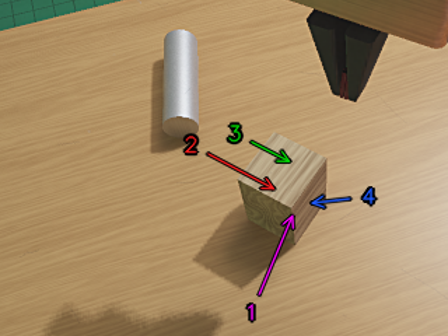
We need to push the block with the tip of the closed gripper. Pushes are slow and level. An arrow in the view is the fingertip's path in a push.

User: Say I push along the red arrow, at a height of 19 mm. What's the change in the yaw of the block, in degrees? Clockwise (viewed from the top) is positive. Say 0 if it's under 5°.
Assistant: 0

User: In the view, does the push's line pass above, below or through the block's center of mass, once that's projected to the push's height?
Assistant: Through it

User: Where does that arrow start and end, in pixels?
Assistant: From [208, 153] to [273, 188]
